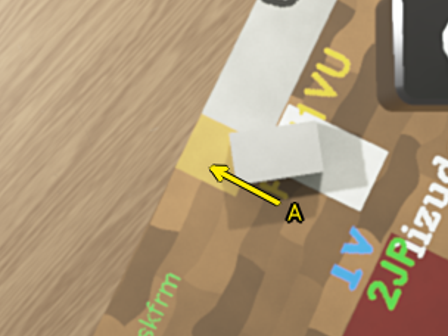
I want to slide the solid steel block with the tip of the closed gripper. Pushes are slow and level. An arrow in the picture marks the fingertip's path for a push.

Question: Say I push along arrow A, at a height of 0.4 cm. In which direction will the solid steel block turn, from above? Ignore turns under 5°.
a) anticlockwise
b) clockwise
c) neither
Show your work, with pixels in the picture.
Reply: The push goes from (277, 202) to (212, 168).
In the picture, it goes mostly left.
The center of mass is at (276, 152).
The push's line passes below the center of mass.
Pushing left, below the center of mass, turns it clockwise.
Answer: b
